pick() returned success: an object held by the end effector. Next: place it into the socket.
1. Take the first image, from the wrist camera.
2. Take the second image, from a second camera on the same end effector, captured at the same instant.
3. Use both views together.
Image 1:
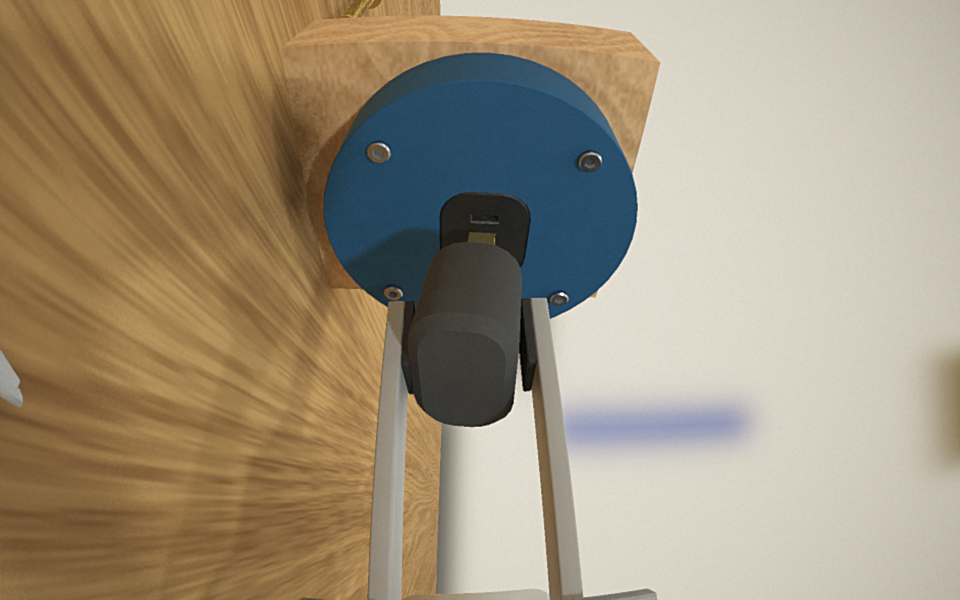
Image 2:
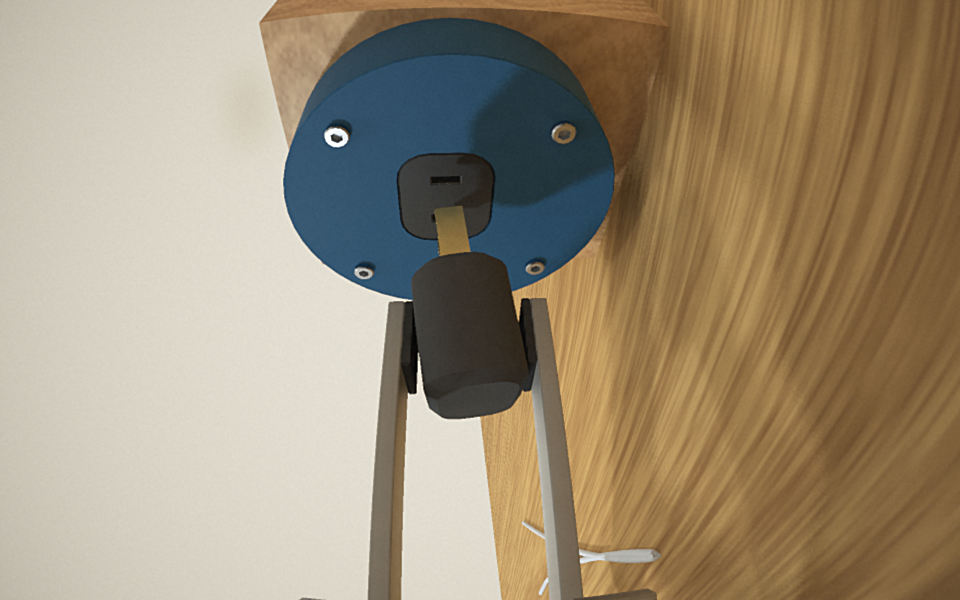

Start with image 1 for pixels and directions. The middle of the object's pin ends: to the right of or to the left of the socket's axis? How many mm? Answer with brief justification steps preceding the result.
Leading end at (482, 256), socket at (483, 238)
Gap along the axis ≈ 7.9 mm
Pushed straight in, it lands at (482, 236)
Its miss has a component of 1.7 px to the left
Scale that way ≈ 3.75 px/mm
Offset = 1.7 / 3.75 = 0.5 mm
Answer: Left, 0.5 mm
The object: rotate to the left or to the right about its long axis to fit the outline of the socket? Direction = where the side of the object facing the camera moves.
Right
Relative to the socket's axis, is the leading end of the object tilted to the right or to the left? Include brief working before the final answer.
Leading end at (482, 256)
30 mm back along its center line: (469, 335)
If it were straight, that would be at (482, 350)
The difference has a component of 12.5 px to the left
At about 4.8 px/mm, that's 12.5 / 4.8 = 2.6 mm
Its tail end leans asin(2.6 / 30) = 5° that way, so its leading end points to the right
Answer: Right
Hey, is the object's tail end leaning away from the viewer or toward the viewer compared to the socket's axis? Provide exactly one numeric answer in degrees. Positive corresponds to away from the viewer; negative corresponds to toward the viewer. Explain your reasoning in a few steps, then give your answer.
If it were straight, the object would be seen about 42° from end-on
It's seen about 33° from end-on
Its tail end leans 42 - 33 = 9° toward the viewer, so its leading end points away from the viewer
Answer: -9
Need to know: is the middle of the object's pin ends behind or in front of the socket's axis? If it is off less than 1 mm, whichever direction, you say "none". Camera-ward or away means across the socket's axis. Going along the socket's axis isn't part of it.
none
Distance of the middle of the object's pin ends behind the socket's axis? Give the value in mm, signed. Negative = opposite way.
-0.6
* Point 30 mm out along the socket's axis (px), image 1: (484, 324)
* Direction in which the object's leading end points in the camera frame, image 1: [0.10, -0.62, 0.78]
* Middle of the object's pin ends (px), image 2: (449, 224)
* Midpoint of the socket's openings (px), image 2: (446, 200)
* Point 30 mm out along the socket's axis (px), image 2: (450, 298)
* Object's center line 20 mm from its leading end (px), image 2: (460, 298)
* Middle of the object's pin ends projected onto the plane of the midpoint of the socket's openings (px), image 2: (448, 201)
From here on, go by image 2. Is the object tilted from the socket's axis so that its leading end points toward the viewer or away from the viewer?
Toward
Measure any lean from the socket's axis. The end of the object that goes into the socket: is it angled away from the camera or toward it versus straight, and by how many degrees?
Toward the camera, 9°
